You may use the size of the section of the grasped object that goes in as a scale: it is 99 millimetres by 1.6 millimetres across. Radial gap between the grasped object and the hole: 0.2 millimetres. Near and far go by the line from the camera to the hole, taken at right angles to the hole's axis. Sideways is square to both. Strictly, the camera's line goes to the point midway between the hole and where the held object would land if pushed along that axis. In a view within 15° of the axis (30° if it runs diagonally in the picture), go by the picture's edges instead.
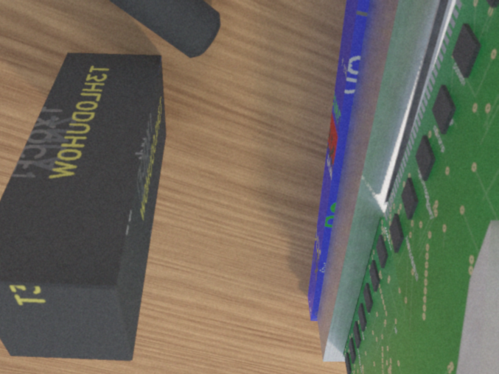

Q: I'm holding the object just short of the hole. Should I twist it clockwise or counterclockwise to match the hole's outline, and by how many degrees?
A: Counterclockwise, 2 degrees.
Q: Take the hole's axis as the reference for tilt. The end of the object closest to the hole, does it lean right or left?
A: It leans right.
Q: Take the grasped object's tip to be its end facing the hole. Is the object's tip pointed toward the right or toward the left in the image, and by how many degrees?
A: Toward the right, 2°
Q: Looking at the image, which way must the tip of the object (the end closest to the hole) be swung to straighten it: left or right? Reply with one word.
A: left
